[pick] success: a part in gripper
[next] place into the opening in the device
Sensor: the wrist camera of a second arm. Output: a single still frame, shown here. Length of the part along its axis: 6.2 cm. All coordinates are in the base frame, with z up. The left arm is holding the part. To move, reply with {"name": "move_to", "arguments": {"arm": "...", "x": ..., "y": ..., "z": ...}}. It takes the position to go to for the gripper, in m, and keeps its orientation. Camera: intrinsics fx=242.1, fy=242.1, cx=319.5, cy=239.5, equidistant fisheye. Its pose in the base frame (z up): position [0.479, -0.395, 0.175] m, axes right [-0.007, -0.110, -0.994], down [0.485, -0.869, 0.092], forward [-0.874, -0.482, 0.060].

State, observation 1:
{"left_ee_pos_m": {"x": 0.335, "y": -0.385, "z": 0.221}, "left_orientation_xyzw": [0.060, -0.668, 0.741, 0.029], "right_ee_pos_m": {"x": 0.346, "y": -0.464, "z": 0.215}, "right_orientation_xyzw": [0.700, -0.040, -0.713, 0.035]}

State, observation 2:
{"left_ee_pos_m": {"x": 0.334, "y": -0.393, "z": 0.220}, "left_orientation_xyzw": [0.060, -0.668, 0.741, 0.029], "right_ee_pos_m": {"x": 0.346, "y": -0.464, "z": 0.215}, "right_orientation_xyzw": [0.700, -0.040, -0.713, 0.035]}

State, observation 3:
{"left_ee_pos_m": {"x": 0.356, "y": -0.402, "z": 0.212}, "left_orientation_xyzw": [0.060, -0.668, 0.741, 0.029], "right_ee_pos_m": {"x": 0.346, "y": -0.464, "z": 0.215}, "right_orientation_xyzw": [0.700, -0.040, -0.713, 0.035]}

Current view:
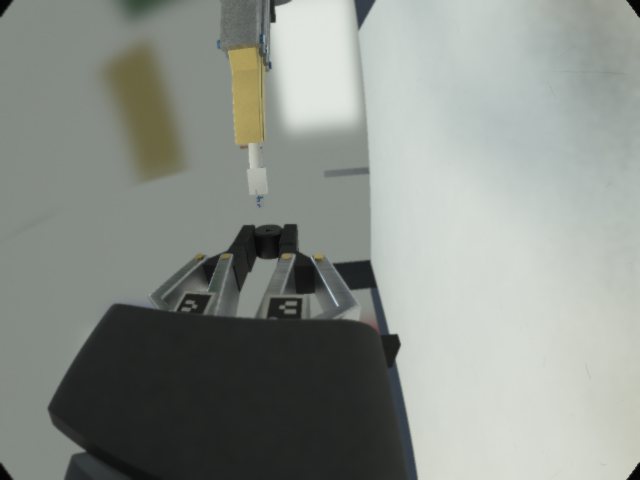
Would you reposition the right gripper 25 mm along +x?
{"name": "move_to", "arguments": {"arm": "right", "x": 0.371, "y": -0.464, "z": 0.215}}
